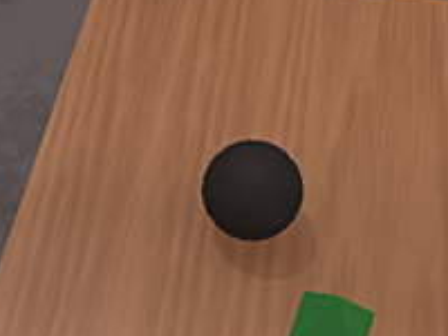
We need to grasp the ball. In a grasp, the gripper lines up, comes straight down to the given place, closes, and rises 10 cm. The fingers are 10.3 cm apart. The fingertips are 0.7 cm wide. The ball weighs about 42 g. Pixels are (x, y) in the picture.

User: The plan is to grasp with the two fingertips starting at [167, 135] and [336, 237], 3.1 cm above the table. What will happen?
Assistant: It's held firmly, and lifts cleanly.
